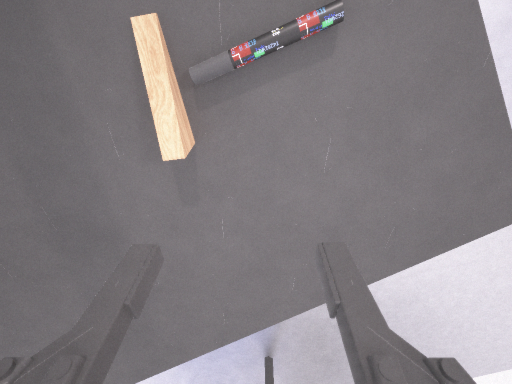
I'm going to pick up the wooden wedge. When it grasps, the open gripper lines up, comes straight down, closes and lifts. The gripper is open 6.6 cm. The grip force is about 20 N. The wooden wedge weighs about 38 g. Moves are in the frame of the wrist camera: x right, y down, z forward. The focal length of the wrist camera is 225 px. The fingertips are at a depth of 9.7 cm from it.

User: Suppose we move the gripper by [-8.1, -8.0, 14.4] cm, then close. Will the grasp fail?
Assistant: No
